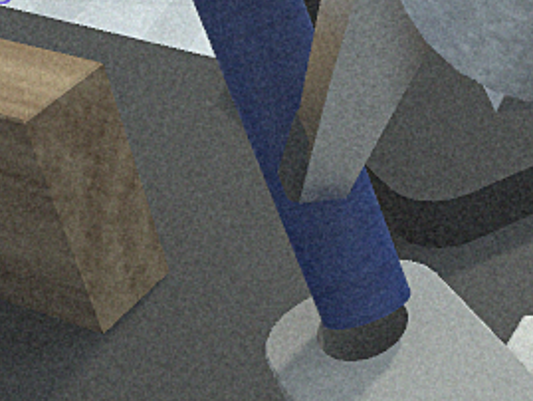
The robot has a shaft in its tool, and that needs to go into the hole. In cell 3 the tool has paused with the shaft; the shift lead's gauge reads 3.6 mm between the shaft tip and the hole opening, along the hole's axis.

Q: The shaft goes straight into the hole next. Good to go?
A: No. Swing the shaft's tail end 24° toward the viewer, pivoting on its tip. Move the shaft 0.20 cm to the left. Then push it straight in.
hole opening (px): [362, 326]
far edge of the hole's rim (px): [351, 296]
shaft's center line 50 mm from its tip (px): [262, 37]
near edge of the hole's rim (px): [374, 356]
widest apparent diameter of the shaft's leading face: 93 px
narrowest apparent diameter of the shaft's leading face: 29 px
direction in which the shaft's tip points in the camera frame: [0.31, 0.87, 0.39]
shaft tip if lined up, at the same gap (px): [356, 312]
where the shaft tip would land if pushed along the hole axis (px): [372, 321]
